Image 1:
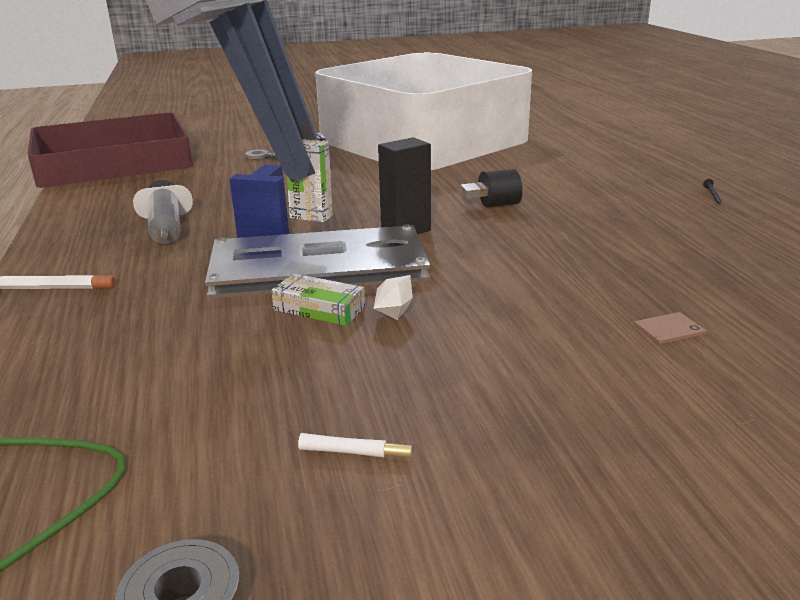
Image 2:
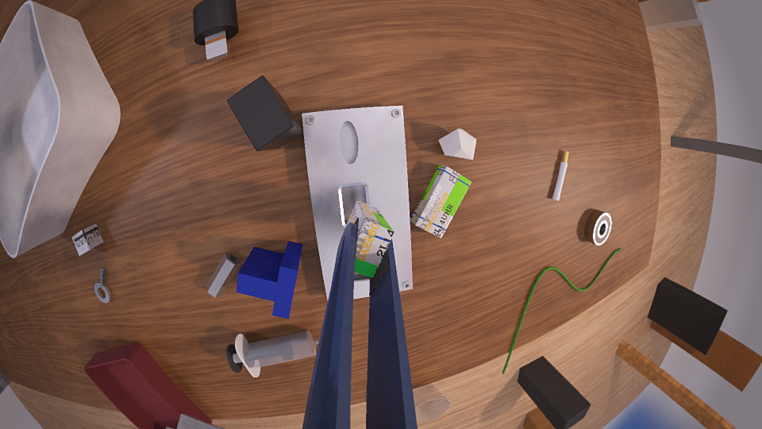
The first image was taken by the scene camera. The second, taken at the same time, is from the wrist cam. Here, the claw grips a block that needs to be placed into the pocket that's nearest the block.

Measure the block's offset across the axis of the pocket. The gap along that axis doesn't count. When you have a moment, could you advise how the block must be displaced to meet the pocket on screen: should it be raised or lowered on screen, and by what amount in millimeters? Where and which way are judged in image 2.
Raised, 6.1 mm
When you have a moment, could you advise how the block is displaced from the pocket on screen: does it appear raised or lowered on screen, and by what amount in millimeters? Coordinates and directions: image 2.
Lowered, 6.1 mm
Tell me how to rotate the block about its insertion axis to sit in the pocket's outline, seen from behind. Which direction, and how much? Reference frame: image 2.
Counterclockwise, 28.5 degrees
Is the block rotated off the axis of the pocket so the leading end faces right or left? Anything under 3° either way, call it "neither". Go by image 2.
neither
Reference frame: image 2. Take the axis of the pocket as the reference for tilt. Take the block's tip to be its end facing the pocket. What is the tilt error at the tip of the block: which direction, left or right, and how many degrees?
Right, 2.0°
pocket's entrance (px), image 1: (322,248)
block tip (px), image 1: (311,216)
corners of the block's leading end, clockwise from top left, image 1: (289,218), (299,211), (333,215), (323,222)
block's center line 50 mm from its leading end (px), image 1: (306,144)
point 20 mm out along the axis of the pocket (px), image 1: (320,221)
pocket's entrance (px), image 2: (355,205)
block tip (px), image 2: (359,222)
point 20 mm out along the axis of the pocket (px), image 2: (358,212)
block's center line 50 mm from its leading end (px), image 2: (369,249)
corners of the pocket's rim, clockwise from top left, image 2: (340,187), (365,184), (368,222), (345,225)
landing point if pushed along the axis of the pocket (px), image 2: (355,213)
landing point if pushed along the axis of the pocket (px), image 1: (313,248)
